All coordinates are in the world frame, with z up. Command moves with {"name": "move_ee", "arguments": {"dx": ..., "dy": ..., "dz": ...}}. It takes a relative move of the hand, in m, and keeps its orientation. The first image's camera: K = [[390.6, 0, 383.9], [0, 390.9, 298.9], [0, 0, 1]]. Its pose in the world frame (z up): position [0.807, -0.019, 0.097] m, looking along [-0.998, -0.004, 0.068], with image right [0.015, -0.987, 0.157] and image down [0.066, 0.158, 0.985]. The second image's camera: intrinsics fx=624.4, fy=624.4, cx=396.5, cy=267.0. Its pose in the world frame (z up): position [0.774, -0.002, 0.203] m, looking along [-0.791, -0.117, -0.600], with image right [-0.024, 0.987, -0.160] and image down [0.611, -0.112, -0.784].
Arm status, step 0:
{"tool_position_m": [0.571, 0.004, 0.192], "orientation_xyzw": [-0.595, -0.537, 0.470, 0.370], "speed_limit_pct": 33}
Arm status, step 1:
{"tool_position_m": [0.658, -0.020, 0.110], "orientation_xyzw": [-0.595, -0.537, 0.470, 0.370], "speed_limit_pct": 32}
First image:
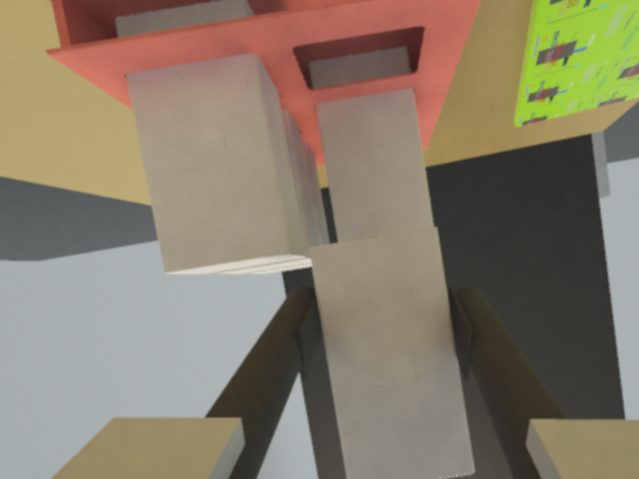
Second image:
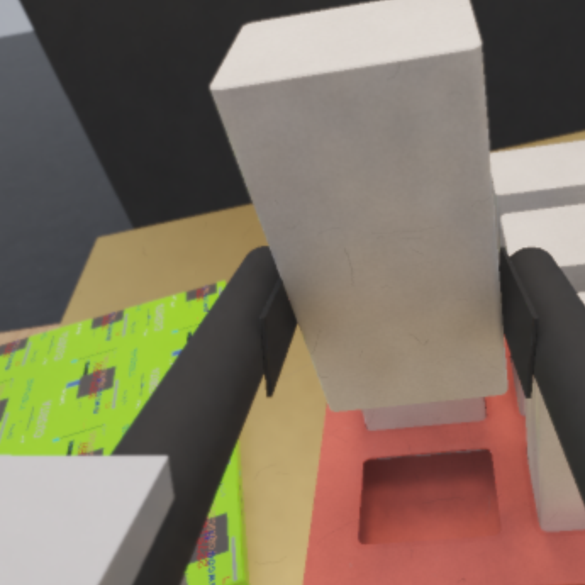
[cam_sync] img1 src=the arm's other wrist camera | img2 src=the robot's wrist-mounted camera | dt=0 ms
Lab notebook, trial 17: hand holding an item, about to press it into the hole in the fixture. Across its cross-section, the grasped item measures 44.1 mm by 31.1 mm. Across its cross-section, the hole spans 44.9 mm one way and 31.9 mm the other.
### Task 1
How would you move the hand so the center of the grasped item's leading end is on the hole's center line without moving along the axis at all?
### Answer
{"name": "move_ee", "arguments": {"dx": -0.002, "dy": -0.006, "dz": 0.000}}
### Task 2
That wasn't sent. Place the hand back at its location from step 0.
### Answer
{"name": "move_ee", "arguments": {"dx": -0.087, "dy": 0.024, "dz": 0.082}}
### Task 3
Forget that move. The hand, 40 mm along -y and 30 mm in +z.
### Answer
{"name": "move_ee", "arguments": {"dx": 0.000, "dy": -0.040, "dz": 0.030}}
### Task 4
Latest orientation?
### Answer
[-0.595, -0.537, 0.470, 0.370]
